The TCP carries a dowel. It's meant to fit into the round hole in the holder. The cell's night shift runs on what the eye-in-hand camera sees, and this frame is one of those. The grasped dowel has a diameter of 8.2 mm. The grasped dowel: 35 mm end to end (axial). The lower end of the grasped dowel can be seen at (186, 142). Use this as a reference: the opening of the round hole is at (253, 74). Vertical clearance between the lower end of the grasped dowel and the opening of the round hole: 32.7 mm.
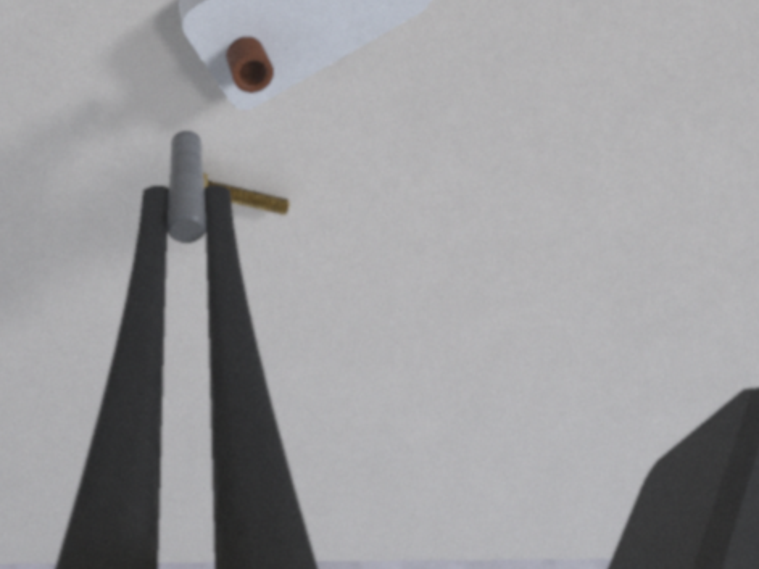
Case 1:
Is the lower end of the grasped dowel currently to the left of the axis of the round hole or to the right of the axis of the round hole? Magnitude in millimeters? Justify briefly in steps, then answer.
Leading end at (186, 142), round hole at (253, 74)
Gap along the axis ≈ 32.7 mm
Pushed straight in, it lands at (180, 88)
Its miss has a component of 74.4 px left
Scale that way ≈ 3.16 px/mm
Offset = 74.4 / 3.16 = 23.5 mm
Answer: Left, 23.5 mm
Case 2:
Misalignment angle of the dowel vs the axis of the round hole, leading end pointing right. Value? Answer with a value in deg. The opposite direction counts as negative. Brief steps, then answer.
Leading end at (186, 142)
30 mm back along its center line: (186, 216)
If it were straight, that would be at (195, 214)
The difference has a component of 8.6 px left
At about 4.57 px/mm, that's 8.6 / 4.57 = 1.9 mm
Its back end leans asin(1.9 / 30) = 4° that way, so its leading end points right
Answer: +4
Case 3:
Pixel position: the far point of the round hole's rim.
(255, 86)
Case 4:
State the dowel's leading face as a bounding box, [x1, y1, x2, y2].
[173, 131, 199, 152]
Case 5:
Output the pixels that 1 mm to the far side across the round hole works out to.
2.8
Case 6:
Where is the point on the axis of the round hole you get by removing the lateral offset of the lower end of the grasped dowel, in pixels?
(274, 126)
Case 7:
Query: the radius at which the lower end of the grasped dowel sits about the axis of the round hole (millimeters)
23.6 mm
